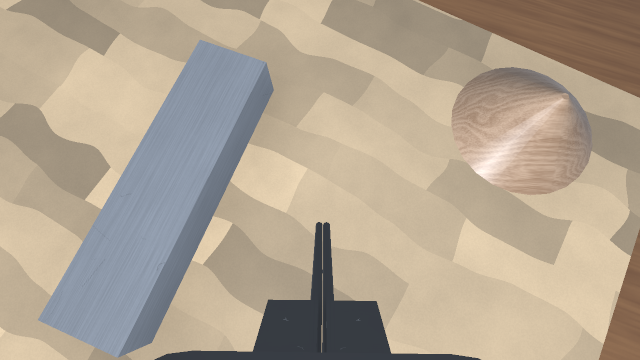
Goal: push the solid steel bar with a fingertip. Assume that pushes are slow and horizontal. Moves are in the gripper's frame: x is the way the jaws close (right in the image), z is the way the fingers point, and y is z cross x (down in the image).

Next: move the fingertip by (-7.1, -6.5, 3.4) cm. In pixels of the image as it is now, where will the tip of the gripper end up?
(189, 98)

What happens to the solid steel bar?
It slides, and turns counterclockwise by about 25° (seen from above).

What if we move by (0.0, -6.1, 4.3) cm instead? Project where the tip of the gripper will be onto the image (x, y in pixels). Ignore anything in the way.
(323, 108)

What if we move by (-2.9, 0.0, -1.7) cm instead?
(252, 257)

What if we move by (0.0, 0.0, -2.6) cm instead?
(322, 269)

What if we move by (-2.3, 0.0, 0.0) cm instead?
(272, 241)

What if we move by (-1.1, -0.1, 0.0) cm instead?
(299, 238)

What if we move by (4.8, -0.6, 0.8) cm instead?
(421, 223)

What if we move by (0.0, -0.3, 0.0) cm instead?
(322, 235)
